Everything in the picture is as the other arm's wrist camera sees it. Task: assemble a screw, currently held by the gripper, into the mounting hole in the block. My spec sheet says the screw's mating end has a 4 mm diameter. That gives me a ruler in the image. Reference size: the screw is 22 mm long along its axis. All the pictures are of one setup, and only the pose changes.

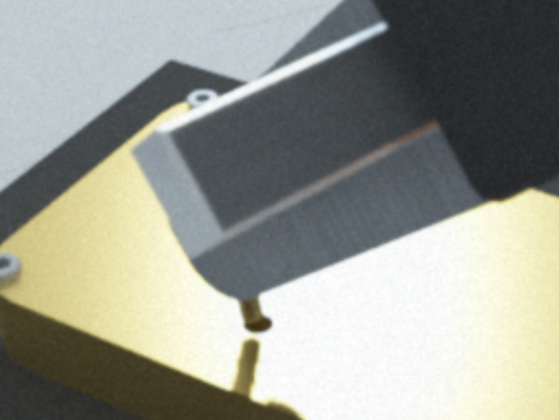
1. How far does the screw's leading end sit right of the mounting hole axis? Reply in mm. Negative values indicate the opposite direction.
-0.9
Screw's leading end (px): (252, 314)
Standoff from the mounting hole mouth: 2.9 mm

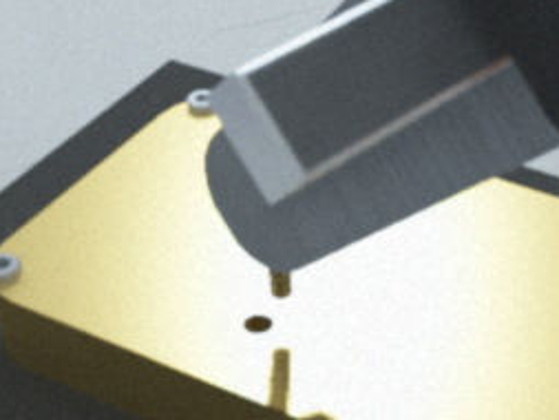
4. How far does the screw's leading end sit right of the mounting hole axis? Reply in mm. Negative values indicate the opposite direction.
4.1
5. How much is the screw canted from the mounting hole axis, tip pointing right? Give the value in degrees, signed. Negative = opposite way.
1.1
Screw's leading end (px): (281, 292)
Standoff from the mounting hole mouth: 6.1 mm

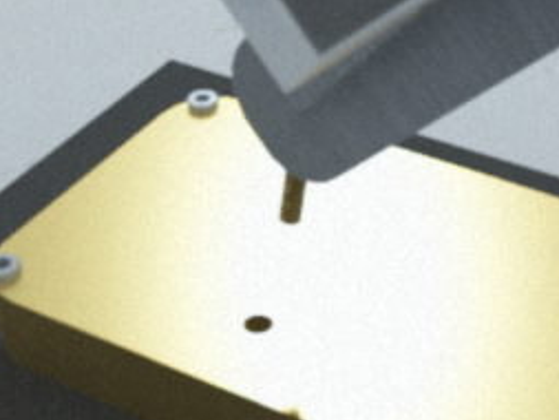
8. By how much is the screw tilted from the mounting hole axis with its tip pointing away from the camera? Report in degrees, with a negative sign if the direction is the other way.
-4.4
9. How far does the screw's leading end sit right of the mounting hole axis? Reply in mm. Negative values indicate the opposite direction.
6.0
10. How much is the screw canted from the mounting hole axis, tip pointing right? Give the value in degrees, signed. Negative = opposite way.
-9.3
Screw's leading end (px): (289, 220)
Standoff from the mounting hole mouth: 19.1 mm

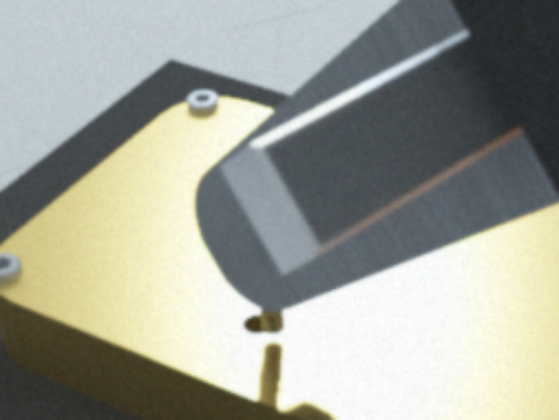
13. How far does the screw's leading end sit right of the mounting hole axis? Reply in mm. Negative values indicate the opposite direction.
2.5
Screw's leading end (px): (273, 327)
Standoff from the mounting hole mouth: 2.0 mm

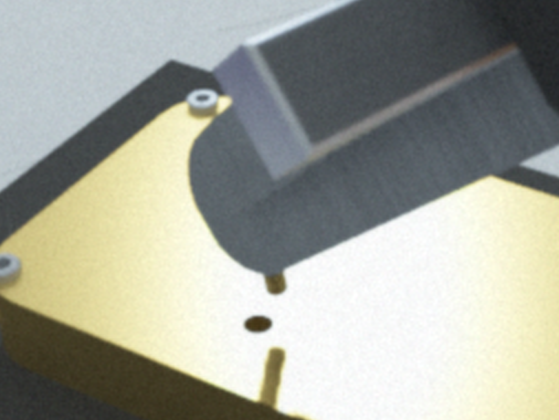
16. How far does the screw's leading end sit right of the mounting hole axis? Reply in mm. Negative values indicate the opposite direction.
3.5
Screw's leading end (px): (277, 289)
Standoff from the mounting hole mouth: 6.4 mm

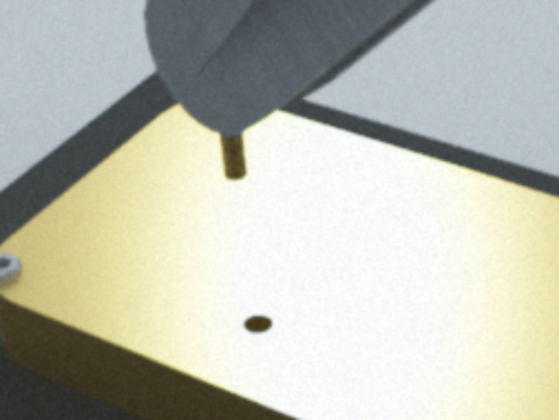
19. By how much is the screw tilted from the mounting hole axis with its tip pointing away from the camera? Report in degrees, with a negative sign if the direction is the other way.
-2.3
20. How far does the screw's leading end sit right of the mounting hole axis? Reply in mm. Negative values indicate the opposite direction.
-1.9
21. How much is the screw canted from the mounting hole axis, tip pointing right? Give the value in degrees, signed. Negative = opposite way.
2.1
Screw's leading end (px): (236, 175)
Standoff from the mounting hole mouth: 28.1 mm

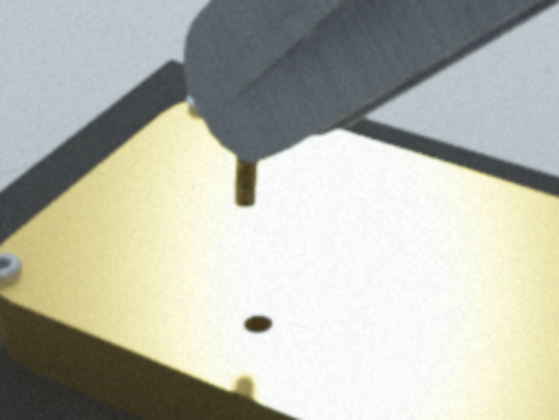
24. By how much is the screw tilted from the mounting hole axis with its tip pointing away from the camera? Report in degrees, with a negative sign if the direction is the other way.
-5.4
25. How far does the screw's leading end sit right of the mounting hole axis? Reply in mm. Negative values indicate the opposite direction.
-0.9
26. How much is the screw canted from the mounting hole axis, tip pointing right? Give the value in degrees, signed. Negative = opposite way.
-6.1
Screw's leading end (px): (244, 203)
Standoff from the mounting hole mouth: 18.1 mm

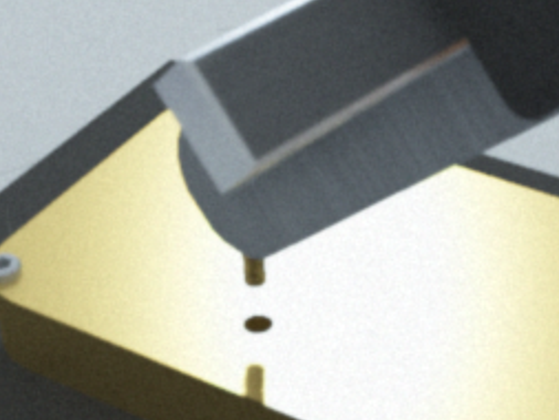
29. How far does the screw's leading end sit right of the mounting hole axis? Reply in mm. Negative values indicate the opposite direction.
0.0
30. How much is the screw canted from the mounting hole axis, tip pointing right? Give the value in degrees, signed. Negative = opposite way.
0.0
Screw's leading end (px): (255, 281)
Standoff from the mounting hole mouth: 8.9 mm
